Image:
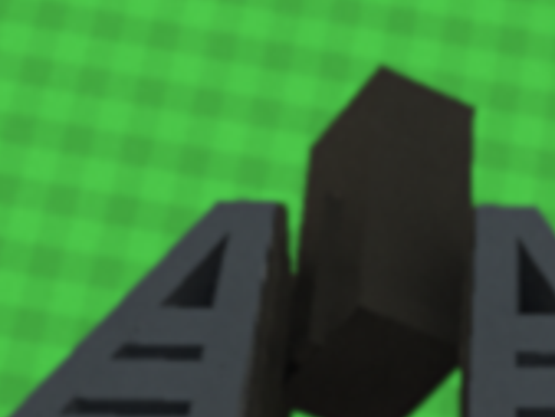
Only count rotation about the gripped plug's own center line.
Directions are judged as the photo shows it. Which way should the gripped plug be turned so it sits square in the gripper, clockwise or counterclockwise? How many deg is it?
counterclockwise, 32 deg

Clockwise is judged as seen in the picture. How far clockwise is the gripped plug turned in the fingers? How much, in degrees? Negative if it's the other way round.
32

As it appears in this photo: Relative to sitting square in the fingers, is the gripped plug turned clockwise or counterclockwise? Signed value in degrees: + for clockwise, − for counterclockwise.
32
